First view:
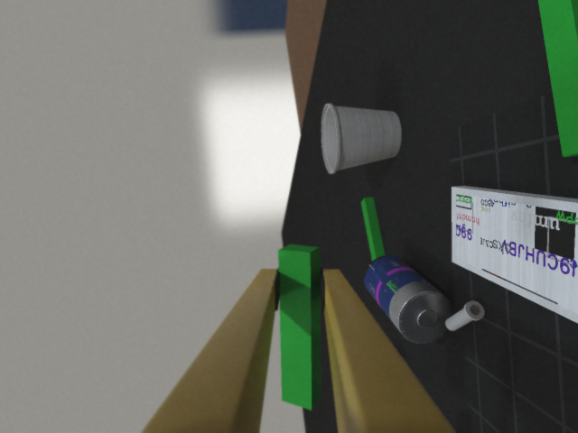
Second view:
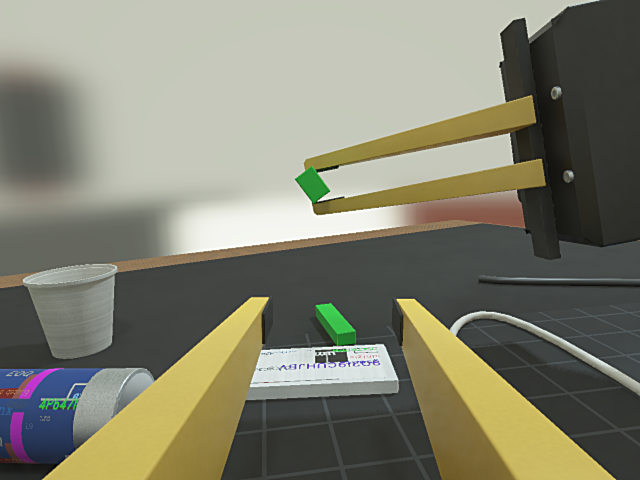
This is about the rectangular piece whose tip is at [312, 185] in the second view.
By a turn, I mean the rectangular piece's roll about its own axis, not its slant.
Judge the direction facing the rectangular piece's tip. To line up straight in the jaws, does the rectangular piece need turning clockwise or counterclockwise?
clockwise
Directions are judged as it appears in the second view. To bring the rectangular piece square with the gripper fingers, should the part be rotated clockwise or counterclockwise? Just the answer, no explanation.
clockwise
